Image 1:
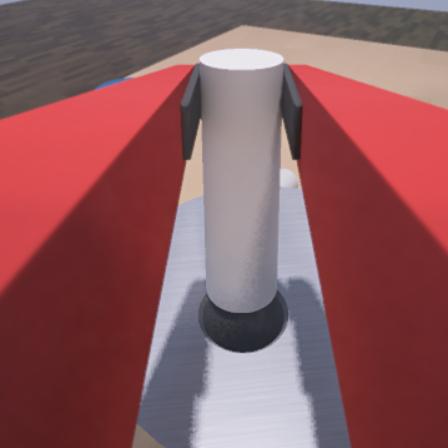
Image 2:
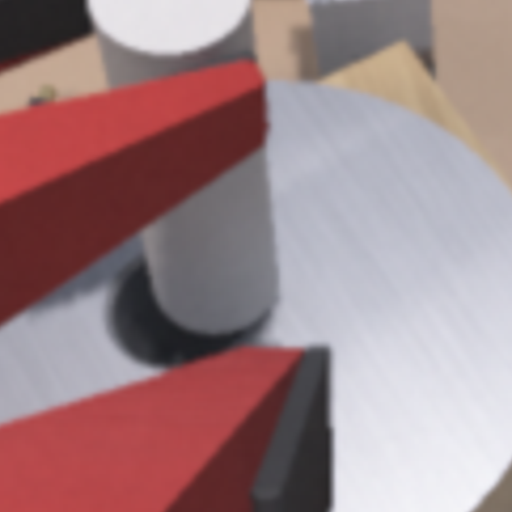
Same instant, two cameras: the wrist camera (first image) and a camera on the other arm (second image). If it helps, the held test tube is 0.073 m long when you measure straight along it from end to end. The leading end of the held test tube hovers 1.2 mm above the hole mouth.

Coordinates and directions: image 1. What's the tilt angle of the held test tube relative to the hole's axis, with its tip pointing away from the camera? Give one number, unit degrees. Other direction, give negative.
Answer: -4

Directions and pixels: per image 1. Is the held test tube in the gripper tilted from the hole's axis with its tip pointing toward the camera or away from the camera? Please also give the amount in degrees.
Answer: toward, 4 degrees

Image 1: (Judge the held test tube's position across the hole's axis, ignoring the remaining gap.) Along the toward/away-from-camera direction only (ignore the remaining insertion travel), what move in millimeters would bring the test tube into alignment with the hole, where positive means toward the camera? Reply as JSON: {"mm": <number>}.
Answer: {"mm": 7.6}

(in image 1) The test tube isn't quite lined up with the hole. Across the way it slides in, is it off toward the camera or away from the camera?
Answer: away
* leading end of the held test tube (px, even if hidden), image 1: (241, 287)
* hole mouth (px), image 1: (243, 311)
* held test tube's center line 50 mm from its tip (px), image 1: (241, 139)
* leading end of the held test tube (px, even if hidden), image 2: (217, 283)
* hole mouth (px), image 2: (179, 305)
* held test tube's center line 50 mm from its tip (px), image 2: (187, 99)
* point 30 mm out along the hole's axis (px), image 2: (144, 208)
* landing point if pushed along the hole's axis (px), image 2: (218, 286)
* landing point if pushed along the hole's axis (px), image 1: (241, 290)

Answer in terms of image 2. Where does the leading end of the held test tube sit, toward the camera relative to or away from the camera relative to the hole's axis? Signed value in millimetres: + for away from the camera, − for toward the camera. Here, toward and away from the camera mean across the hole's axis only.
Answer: 1.2

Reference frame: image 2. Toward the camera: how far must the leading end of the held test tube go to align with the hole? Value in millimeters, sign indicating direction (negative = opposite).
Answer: 1.2
